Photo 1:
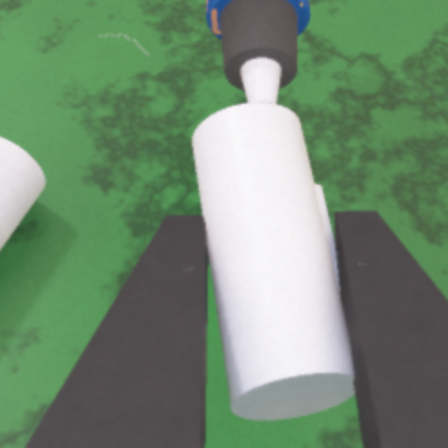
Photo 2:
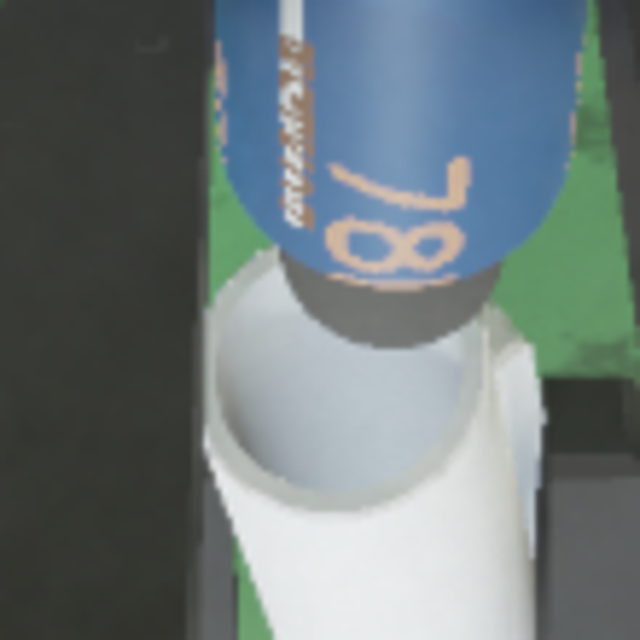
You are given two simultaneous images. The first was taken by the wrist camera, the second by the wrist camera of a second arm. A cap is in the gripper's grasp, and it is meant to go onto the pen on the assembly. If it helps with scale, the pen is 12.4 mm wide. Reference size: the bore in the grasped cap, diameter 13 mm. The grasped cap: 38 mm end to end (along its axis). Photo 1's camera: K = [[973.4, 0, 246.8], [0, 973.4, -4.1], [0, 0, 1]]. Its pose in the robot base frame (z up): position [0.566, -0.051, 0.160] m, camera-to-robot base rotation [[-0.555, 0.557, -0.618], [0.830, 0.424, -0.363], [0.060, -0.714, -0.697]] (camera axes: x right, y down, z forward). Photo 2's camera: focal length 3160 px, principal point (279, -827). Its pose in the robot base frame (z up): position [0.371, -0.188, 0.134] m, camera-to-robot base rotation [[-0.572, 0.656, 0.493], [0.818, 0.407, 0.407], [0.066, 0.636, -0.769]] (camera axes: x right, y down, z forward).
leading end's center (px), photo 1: (246, 132)
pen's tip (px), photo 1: (262, 108)
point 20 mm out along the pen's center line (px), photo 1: (268, 229)
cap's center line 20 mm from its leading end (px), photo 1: (270, 261)
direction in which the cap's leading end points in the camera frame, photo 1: [-0.16, -0.76, 0.63]
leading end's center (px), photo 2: (338, 365)
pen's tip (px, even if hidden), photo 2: (388, 313)
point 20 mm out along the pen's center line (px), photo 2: (382, 492)
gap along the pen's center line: 4.6 mm
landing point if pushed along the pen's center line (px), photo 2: (338, 322)
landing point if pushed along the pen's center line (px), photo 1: (245, 107)
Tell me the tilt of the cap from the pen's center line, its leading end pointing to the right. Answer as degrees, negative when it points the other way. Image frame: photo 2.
-7.4
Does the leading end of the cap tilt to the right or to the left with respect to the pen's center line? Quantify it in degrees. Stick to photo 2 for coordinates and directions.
7.4° left
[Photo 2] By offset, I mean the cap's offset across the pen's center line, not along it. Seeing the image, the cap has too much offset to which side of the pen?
The left
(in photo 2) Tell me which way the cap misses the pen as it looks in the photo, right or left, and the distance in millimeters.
Left, 2.5 millimeters
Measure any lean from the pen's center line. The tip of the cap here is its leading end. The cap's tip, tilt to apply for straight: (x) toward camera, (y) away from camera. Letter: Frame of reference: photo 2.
y
